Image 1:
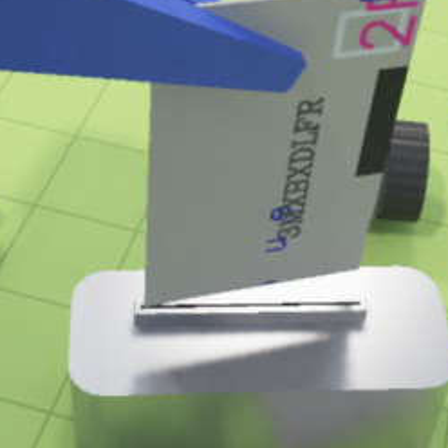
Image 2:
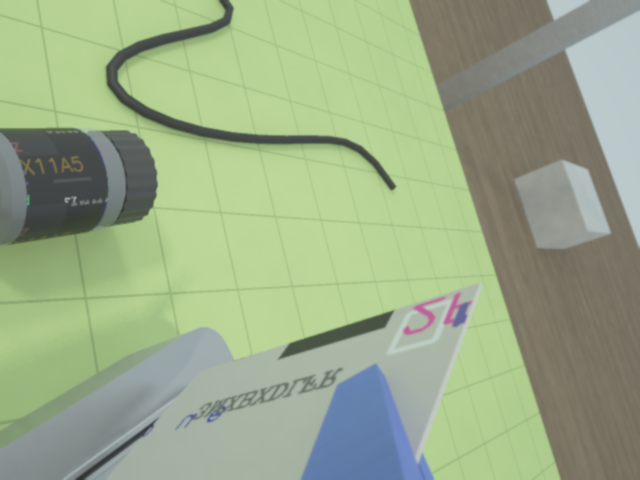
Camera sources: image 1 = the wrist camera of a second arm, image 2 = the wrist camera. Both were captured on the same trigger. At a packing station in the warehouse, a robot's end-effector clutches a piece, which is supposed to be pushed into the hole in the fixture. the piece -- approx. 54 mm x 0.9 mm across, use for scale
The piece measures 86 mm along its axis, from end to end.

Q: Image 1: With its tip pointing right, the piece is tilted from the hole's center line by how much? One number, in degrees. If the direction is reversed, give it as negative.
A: -1.1
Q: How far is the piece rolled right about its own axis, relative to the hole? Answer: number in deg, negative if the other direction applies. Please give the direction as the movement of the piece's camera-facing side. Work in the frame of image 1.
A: 11.6
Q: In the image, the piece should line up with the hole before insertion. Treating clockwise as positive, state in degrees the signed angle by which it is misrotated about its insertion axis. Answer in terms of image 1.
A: -11.6°
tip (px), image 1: (253, 287)
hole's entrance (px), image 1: (251, 305)
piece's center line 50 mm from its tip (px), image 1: (275, 136)
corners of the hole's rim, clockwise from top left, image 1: (143, 304), (357, 300), (358, 305), (143, 309)
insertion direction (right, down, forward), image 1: [-0.06, 0.73, 0.68]
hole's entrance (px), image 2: (122, 447)
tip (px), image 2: (138, 444)
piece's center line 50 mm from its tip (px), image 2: (288, 409)
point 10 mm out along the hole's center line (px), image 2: (145, 442)
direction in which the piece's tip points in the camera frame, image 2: [-0.75, 0.32, 0.57]
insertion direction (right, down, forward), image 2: [-0.74, 0.33, 0.59]
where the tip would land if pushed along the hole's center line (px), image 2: (122, 447)
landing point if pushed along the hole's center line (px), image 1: (251, 305)
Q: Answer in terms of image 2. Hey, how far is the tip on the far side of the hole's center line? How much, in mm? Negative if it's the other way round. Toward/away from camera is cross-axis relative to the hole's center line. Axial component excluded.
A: 0
